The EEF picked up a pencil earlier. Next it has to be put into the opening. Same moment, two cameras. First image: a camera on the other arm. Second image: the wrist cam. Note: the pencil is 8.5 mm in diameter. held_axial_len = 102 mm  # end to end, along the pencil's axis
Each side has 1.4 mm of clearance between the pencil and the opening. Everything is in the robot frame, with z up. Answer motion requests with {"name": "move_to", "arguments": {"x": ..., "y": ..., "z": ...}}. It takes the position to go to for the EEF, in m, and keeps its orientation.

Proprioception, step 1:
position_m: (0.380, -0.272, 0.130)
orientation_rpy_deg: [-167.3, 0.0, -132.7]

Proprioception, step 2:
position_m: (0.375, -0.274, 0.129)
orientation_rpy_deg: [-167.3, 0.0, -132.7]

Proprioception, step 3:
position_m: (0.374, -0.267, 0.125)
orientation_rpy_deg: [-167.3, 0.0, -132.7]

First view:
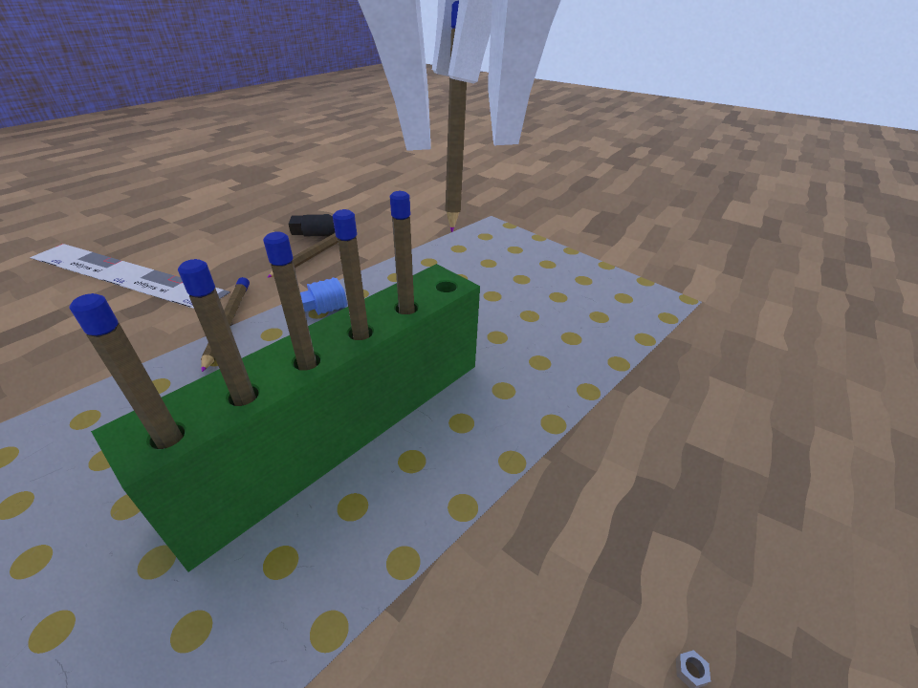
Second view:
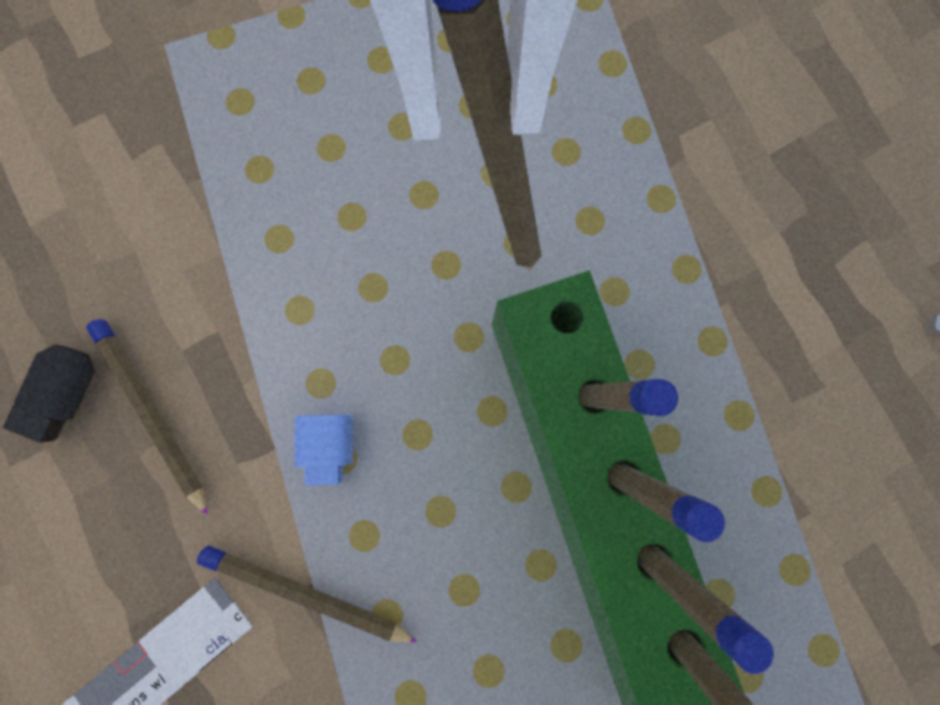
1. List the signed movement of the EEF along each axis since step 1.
(-0.006, 0.005, -0.005)
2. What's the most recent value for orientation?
[-167.3, 0.0, -132.7]
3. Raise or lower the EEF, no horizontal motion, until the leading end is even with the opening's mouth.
{"name": "move_to", "arguments": {"x": 0.374, "y": -0.267, "z": 0.102}}
